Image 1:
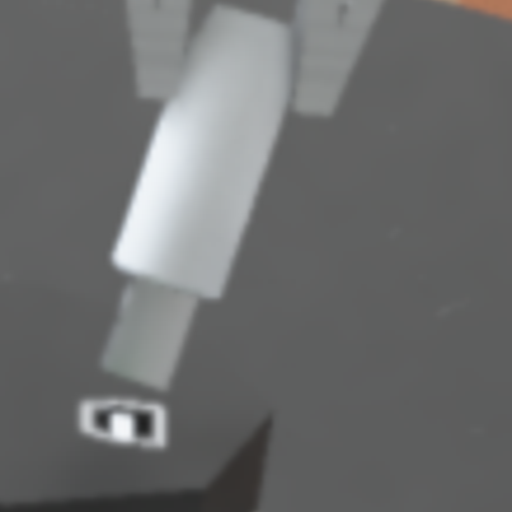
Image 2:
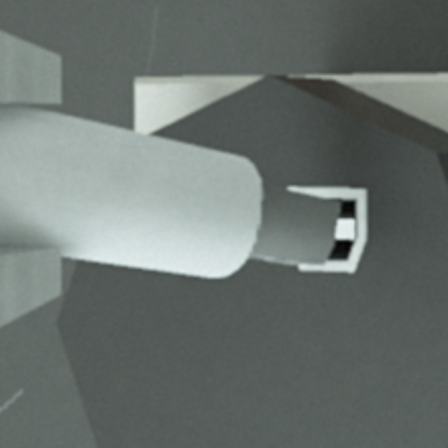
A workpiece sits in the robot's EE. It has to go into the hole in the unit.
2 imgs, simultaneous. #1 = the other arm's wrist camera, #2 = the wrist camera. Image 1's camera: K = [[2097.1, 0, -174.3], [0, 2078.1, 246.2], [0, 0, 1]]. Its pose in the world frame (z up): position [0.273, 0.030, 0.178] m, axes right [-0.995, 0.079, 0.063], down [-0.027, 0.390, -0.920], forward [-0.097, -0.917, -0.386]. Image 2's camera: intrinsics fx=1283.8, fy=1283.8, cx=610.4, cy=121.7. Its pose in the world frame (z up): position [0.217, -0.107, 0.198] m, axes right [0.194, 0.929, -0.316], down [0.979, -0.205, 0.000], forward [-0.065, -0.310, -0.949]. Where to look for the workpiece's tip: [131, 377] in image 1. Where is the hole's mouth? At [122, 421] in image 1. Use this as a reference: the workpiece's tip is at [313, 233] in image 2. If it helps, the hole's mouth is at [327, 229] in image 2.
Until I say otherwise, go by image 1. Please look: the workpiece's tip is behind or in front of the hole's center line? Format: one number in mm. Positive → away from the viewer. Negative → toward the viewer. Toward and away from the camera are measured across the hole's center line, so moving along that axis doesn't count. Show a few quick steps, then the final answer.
Image 1: tip at [131, 377], hole at [122, 421]
Image 2: tip at [313, 233], hole at [327, 229]
Let g be the gap along the axis, d the offset away from image 1's camera, and s the offset to the right in image 1
s ≈ 0.4 mm
In image 1 it looks 5.2 mm out along the axis: 0.89 g + 0.45 d = 5.2
In image 2 it looks 1.5 mm out along the axis: 0.52 g + 0.83 d - 0.19 s = 1.5
Solving: g = 7.1 mm, d = -2.6 mm
Answer: -2.6
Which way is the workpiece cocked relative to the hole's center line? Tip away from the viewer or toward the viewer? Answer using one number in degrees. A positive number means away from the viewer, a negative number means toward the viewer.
-18
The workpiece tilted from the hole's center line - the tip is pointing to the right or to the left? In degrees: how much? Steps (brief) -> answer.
Tip at [131, 377]
30 mm back along its center line: [215, 135]
If it were straight, that would be at [164, 138]
The difference has a component of 51.8 px to the right
At about 8.96 px/mm, that's 51.8 / 8.96 = 5.8 mm
Its rear end leans asin(5.8 / 30) = 11° that way, so its tip points to the left
Answer: left, 11°
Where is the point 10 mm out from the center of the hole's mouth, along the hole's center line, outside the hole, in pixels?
[132, 346]
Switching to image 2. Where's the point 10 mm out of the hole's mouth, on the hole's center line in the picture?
[279, 236]
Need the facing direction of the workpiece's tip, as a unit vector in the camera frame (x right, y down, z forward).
[0.58, 0.21, 0.79]
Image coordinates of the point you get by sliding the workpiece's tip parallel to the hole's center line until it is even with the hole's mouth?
[345, 228]
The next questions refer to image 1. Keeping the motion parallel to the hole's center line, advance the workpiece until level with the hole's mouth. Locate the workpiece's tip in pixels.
[124, 431]
